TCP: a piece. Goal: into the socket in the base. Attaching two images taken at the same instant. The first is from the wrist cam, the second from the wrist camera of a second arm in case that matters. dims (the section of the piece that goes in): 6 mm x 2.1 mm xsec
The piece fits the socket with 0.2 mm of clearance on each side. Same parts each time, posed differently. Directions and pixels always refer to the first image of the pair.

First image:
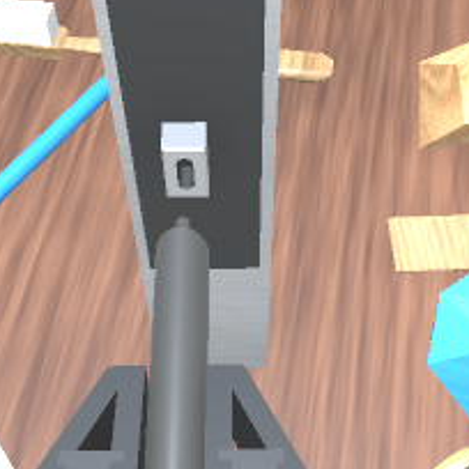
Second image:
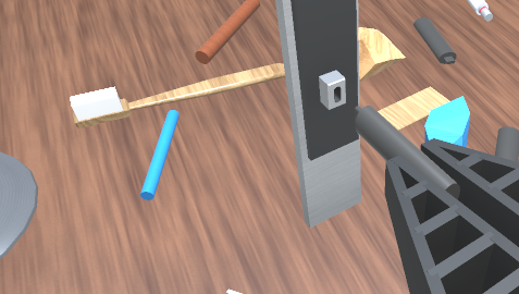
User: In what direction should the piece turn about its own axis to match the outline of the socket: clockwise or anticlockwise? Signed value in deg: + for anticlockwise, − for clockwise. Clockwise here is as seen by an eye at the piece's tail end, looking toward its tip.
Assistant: 0

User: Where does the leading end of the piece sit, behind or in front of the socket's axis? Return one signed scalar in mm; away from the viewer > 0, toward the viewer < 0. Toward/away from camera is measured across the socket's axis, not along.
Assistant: 0.0

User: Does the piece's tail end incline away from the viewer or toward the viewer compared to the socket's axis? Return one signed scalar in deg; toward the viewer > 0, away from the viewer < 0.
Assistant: 0

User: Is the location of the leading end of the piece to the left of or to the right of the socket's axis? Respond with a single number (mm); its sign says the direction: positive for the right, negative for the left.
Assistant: 0.0

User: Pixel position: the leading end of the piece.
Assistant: (183, 229)

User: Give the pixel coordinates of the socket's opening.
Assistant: (185, 174)

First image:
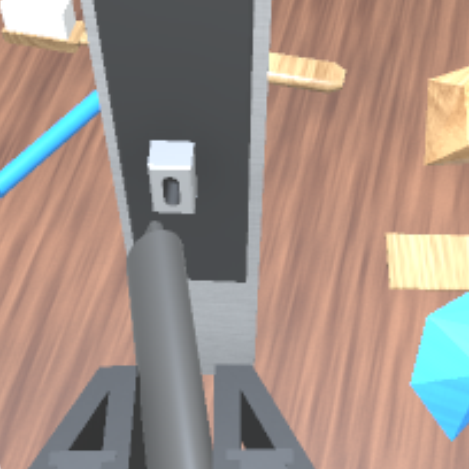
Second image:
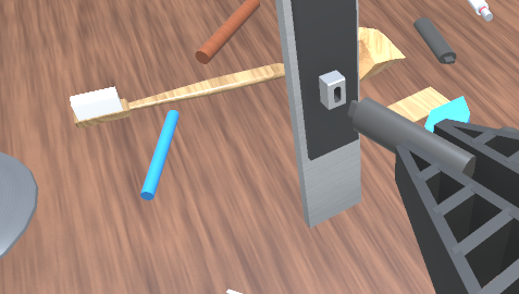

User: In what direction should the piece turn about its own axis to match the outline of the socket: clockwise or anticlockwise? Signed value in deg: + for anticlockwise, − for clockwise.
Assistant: 25

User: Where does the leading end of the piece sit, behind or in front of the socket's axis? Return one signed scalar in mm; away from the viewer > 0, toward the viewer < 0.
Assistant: -2.3

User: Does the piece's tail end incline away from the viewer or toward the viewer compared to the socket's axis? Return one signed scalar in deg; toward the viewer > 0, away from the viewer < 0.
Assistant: 4

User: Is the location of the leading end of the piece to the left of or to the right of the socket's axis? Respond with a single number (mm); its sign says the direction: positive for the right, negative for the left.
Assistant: -2.4

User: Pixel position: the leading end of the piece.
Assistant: (151, 233)

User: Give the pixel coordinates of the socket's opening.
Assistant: (171, 191)

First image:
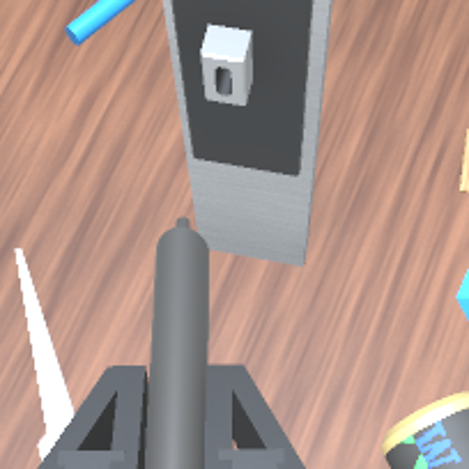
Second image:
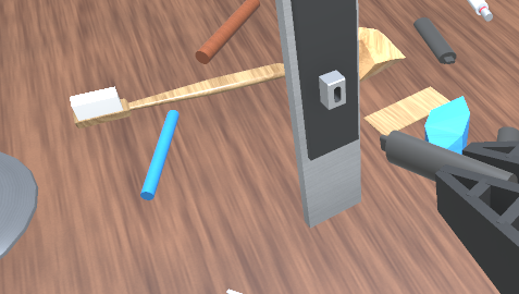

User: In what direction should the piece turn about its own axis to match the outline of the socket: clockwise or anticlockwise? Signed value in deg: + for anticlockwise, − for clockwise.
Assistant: 0

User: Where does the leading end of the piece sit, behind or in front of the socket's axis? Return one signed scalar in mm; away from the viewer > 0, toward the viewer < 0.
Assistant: 2.0

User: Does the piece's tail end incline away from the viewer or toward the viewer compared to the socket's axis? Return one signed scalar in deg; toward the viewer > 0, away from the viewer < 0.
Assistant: 14

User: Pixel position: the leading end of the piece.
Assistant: (183, 229)

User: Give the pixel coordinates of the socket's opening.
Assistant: (223, 81)

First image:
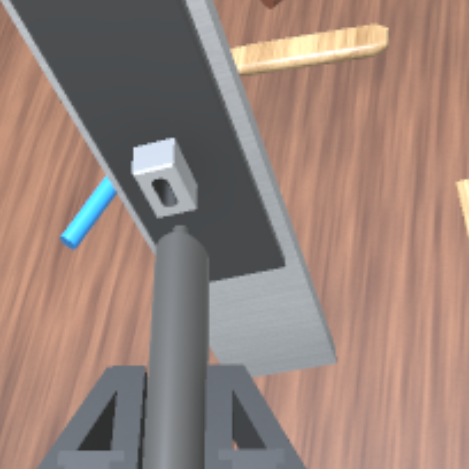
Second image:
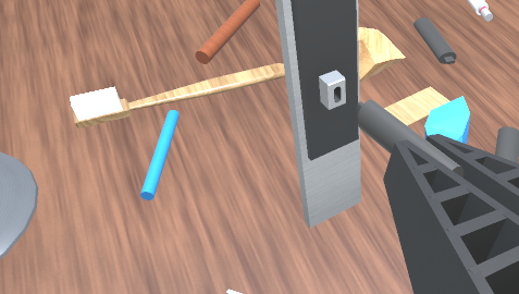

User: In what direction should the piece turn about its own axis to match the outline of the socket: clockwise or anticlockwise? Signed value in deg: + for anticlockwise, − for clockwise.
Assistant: 7

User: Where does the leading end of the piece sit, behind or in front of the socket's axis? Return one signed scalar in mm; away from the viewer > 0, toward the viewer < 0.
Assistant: 0.3

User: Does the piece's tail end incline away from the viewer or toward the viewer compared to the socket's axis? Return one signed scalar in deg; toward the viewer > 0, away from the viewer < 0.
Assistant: 4

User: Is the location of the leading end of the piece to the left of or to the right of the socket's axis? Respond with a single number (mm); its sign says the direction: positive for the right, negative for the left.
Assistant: 3.3

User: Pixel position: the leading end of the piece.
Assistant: (183, 237)

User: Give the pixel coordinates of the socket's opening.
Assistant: (165, 193)
